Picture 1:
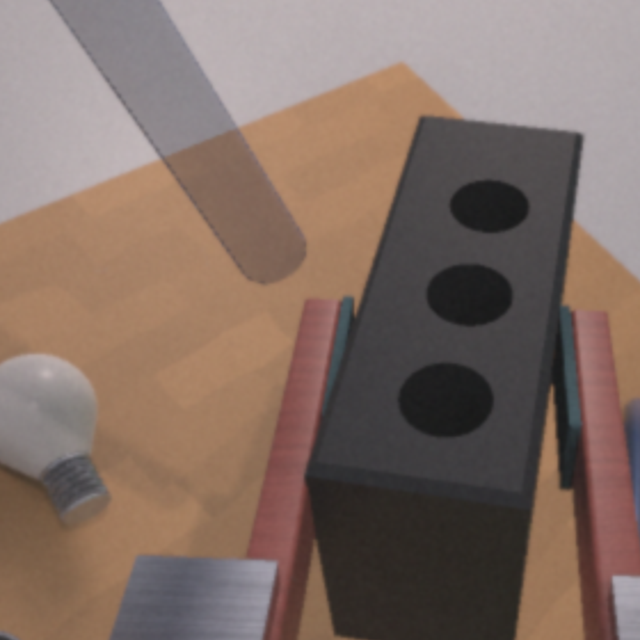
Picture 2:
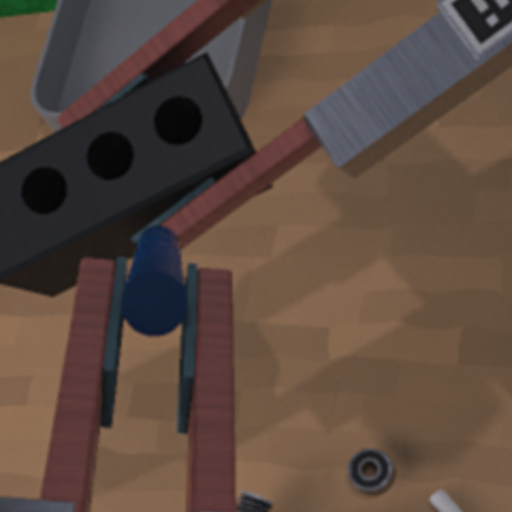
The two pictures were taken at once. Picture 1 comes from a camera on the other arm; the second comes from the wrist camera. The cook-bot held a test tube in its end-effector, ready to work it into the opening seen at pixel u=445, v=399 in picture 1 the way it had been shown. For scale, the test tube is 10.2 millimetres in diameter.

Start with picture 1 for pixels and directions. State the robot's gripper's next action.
Tilt the test tube's tail end 18 degrees to the right, pivoting on its leading end. Move the test tube 21 mm to the right and 25 mm toward the viewer. Then slide it straight in.
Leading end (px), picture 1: x=276, y=259
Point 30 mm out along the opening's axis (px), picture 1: x=446, y=231
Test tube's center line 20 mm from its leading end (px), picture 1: x=208, y=156
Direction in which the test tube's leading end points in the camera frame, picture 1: [0.30, 0.59, 0.74]
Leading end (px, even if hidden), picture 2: x=158, y=245
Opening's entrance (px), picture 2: x=177, y=120
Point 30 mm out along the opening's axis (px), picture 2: x=150, y=84
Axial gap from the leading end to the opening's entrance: 4 mm
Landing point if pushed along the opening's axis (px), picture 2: x=162, y=247
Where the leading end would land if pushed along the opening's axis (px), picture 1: x=280, y=281
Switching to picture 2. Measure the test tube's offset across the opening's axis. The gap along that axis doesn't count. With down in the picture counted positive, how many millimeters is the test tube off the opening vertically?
32 mm
